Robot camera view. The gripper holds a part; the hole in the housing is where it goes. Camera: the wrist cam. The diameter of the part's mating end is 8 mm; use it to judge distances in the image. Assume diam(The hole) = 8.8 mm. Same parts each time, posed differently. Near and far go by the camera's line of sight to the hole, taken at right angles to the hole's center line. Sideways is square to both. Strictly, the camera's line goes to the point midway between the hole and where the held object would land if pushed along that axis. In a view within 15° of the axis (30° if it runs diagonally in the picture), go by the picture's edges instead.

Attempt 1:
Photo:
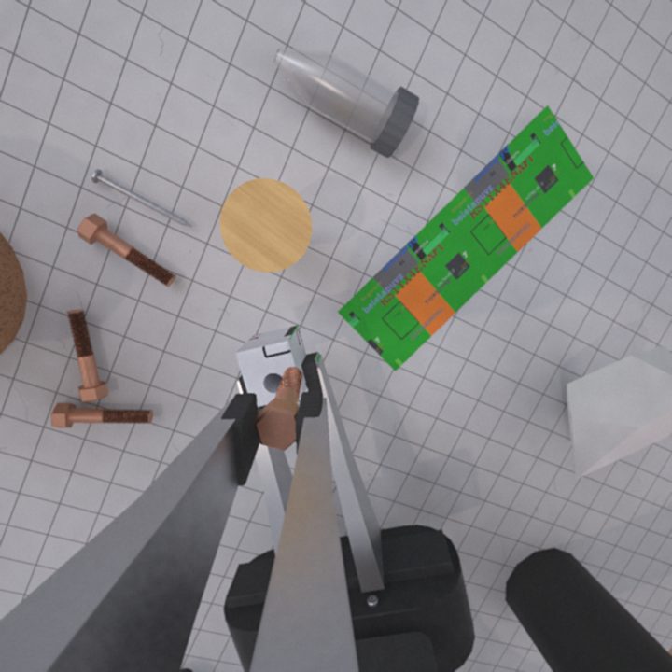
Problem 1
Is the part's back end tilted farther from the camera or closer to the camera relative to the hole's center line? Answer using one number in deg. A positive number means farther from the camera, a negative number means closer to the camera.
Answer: -3
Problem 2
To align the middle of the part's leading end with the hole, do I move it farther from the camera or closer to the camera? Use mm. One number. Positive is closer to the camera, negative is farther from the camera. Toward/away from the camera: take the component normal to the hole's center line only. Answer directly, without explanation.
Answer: -6.8
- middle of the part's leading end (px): x=293, y=375

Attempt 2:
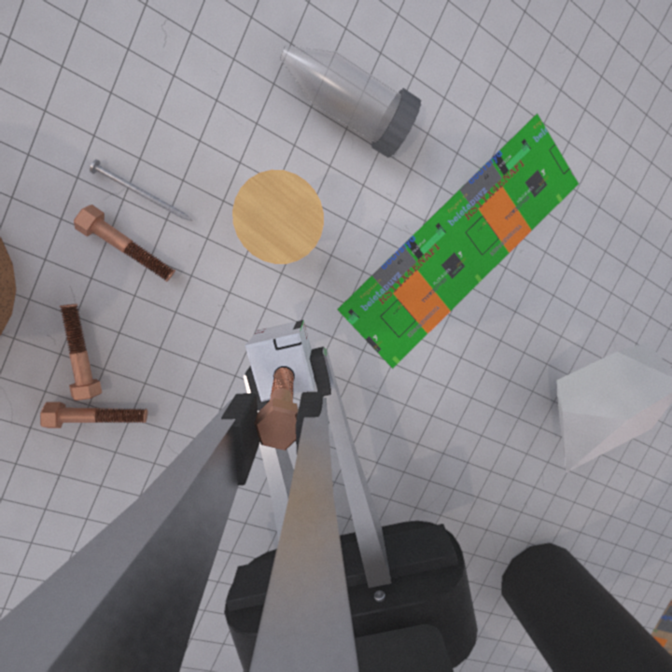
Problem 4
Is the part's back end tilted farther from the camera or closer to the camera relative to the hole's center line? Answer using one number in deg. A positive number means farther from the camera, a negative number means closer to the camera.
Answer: -2
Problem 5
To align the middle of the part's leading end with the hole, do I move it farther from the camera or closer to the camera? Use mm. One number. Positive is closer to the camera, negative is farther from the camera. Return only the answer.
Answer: 0.1
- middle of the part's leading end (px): x=283, y=376

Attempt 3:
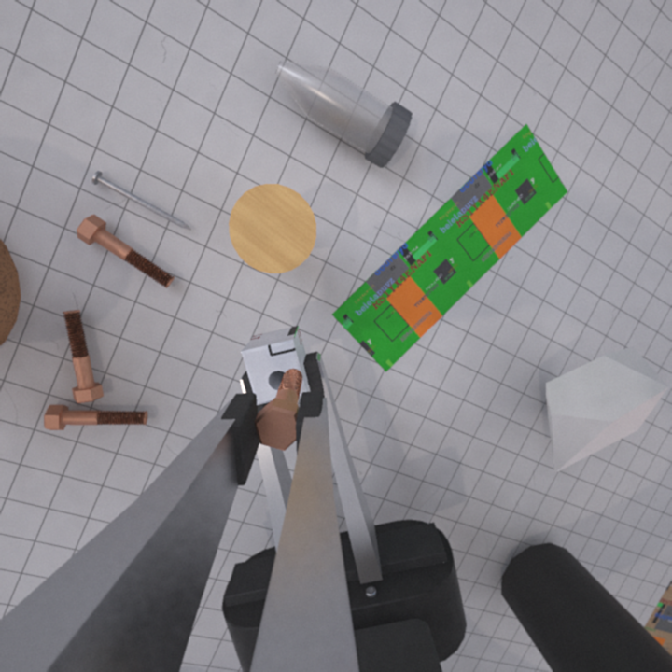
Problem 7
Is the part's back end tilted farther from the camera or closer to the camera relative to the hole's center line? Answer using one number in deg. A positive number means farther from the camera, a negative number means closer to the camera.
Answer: -1
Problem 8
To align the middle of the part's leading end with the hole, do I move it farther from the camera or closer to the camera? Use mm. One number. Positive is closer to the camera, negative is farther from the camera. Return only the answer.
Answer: -5.6
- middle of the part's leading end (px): x=293, y=377

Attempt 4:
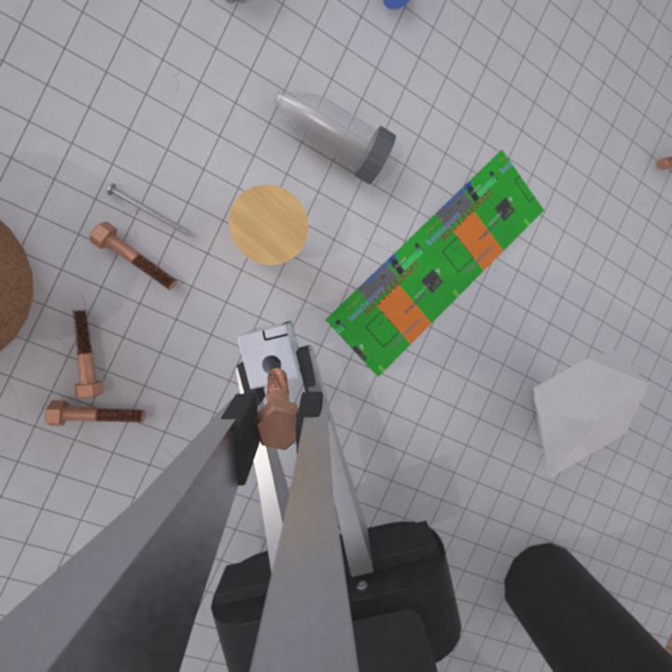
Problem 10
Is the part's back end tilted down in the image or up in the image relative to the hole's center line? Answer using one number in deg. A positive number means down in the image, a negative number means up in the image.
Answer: 6
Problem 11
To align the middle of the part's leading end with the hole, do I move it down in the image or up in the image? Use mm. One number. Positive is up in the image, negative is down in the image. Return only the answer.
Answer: 1.6
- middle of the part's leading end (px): x=277, y=377
